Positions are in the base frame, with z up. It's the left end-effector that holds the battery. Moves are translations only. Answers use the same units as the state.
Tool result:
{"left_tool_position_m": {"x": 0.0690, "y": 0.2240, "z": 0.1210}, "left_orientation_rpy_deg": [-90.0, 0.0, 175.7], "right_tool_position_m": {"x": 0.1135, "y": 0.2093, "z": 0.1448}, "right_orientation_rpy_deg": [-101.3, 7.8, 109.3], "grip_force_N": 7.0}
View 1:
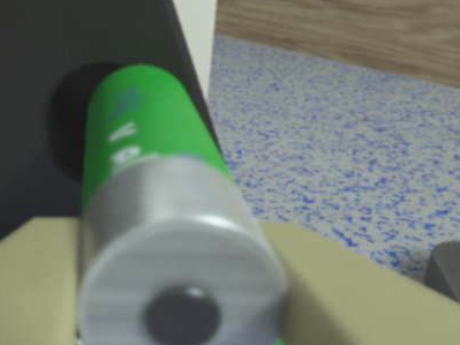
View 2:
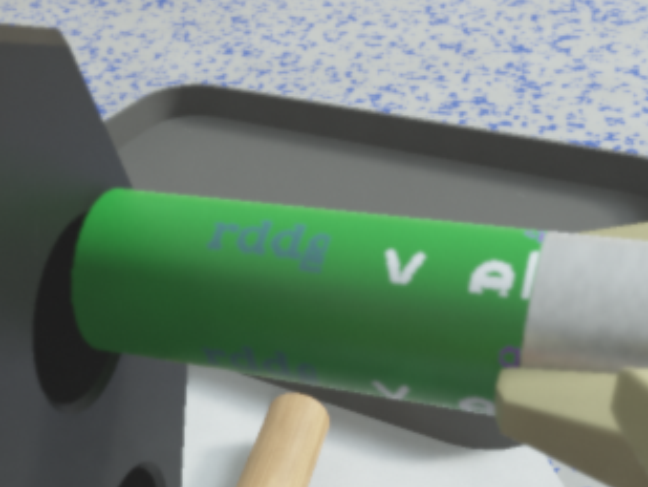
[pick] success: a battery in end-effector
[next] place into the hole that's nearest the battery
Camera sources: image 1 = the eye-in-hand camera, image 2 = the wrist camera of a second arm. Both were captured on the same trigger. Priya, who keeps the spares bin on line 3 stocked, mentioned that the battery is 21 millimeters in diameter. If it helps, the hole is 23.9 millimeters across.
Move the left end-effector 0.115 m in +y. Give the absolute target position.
{"x": 0.0690, "y": 0.3390, "z": 0.1210}
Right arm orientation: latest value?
[-101.3, 7.8, 109.3]
